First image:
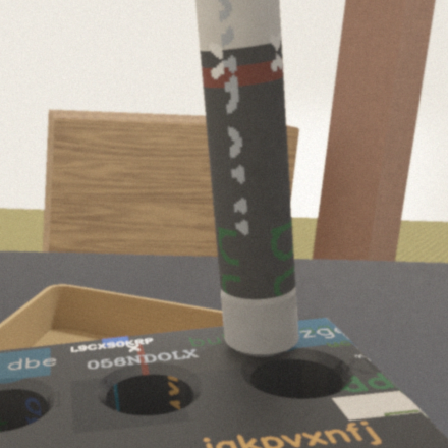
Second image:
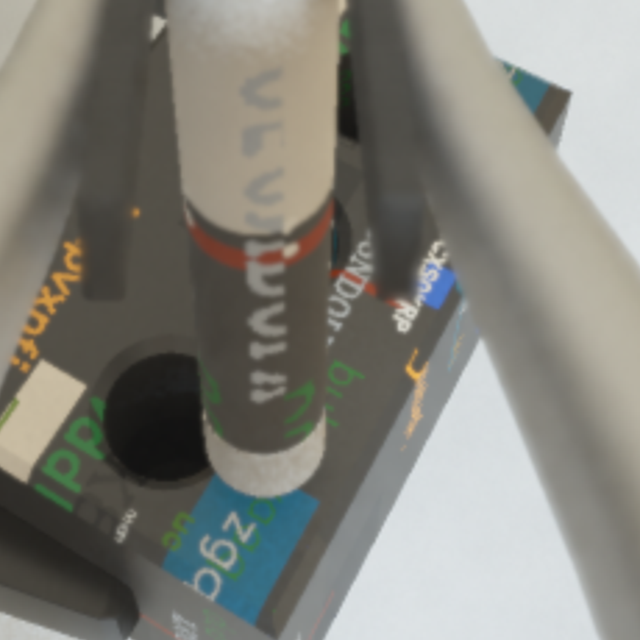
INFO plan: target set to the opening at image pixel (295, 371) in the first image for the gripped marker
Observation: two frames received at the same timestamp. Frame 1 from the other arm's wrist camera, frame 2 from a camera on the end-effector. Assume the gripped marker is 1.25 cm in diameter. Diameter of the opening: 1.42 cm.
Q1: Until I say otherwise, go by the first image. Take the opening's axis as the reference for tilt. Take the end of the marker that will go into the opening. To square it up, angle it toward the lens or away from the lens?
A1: Toward the lens

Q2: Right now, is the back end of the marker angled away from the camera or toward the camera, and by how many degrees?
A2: Toward the camera, 2 degrees

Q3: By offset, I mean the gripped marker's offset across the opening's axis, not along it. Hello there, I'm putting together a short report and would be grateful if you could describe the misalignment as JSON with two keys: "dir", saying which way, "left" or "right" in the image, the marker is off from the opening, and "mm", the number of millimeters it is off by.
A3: {"dir": "left", "mm": 5.2}

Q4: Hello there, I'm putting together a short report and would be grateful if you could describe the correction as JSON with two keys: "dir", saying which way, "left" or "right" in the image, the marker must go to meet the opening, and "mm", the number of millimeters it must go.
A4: {"dir": "right", "mm": 5.2}

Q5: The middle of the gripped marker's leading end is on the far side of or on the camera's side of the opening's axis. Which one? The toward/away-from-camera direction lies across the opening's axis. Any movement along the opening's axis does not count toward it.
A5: Far side

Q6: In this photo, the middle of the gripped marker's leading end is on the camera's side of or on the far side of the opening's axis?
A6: Far side

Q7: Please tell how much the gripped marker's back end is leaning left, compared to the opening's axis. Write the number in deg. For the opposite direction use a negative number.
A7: +1

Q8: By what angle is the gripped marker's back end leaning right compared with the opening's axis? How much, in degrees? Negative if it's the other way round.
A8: -1
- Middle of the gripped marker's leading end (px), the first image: (261, 342)
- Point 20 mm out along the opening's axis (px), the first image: (290, 253)
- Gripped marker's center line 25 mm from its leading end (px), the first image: (251, 207)
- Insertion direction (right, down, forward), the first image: [0.12, 0.97, 0.23]
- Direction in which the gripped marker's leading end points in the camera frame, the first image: [0.15, 0.95, 0.26]
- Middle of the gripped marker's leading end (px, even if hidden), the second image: (265, 441)
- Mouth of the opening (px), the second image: (167, 409)
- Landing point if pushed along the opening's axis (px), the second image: (265, 442)
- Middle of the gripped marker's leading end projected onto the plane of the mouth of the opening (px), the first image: (261, 344)
